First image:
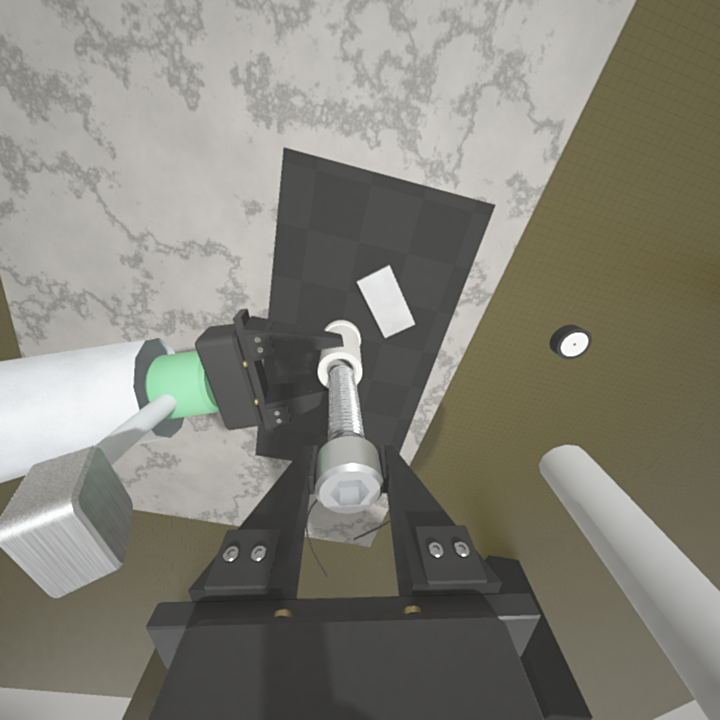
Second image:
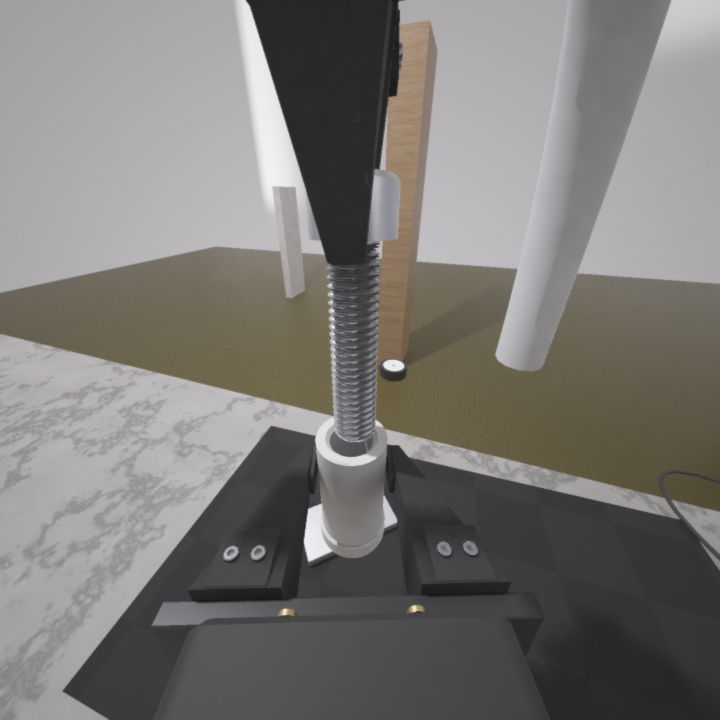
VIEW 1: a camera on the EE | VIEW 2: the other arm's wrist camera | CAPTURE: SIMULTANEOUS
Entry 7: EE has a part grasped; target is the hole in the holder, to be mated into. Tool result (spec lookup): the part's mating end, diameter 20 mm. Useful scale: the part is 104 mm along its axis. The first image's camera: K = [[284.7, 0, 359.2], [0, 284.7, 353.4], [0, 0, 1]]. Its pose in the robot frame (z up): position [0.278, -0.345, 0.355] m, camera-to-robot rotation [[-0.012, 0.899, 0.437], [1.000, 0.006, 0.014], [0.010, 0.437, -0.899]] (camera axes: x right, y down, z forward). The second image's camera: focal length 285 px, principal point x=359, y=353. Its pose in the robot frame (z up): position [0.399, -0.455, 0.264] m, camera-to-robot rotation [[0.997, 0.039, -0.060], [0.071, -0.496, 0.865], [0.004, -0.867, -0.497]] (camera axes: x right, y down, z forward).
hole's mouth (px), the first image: x=340, y=372
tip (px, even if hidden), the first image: x=342, y=376
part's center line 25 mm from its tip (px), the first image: x=343, y=394
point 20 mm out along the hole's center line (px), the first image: x=339, y=386
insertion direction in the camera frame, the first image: [-0.04, -0.43, 0.90]
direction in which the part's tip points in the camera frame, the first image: [-0.09, -0.43, 0.90]
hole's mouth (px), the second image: x=351, y=436
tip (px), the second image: x=355, y=428
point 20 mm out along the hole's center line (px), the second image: x=351, y=403
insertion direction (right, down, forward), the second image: [0.00, 0.88, 0.47]
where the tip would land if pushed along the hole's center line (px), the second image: x=355, y=434
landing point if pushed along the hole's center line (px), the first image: x=342, y=374
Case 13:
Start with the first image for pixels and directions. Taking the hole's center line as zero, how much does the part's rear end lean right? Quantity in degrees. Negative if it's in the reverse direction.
3
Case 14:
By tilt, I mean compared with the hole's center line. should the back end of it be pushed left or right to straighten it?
left
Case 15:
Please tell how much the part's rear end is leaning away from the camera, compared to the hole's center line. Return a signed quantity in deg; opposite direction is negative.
-1
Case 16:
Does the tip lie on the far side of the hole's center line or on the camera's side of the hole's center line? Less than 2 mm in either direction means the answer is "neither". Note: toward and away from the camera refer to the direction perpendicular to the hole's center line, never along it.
neither
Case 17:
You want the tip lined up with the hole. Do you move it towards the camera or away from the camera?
towards
